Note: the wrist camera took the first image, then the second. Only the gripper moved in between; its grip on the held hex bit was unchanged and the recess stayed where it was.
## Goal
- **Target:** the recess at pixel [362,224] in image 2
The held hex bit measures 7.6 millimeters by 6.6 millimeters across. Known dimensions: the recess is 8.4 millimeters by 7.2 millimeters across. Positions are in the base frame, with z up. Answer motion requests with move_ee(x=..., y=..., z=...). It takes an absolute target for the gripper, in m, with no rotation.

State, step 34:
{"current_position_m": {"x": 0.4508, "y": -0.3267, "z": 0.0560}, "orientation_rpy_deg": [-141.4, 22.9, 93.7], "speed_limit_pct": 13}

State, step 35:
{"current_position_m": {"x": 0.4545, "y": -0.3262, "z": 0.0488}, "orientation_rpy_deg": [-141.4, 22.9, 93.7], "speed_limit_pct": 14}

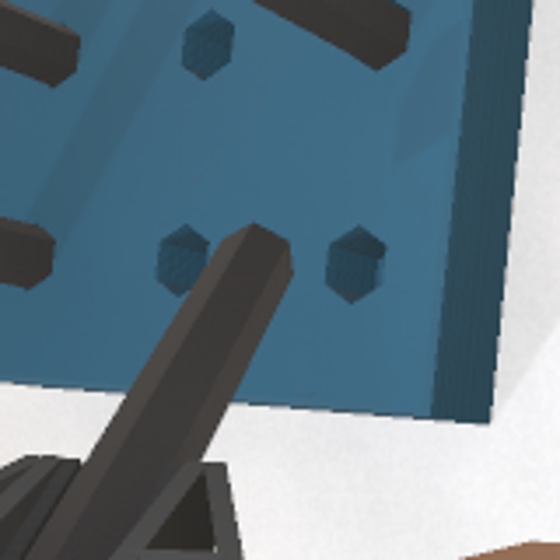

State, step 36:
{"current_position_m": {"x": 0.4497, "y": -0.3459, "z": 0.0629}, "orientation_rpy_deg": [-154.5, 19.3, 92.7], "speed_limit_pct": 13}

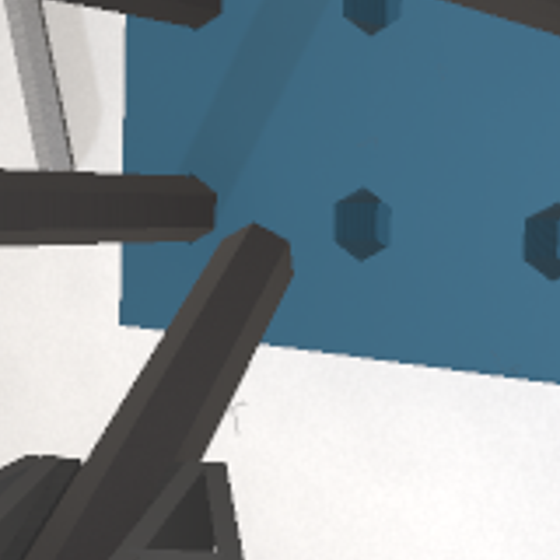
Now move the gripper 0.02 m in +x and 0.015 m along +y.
move_ee(x=0.4697, y=-0.3309, z=0.0629)
